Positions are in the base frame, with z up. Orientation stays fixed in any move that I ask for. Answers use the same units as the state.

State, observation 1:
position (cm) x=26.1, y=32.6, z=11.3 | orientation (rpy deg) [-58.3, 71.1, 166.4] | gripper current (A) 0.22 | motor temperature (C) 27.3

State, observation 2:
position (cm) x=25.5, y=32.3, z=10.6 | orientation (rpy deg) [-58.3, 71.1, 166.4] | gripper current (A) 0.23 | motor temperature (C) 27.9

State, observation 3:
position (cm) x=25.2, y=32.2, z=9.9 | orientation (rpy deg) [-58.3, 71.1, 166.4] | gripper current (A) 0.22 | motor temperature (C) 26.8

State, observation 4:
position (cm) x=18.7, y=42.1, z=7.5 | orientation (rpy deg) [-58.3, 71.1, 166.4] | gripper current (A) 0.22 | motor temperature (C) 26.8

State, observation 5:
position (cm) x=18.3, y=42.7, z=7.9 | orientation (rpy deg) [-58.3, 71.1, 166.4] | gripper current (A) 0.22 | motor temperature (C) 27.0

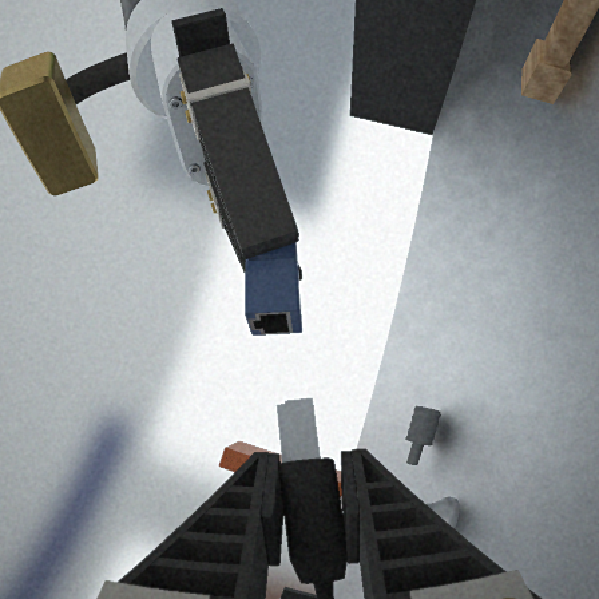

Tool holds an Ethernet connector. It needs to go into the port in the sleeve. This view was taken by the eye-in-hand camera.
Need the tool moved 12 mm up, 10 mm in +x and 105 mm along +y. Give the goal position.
x=19.3, y=53.2, z=9.1
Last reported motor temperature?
27.0 C
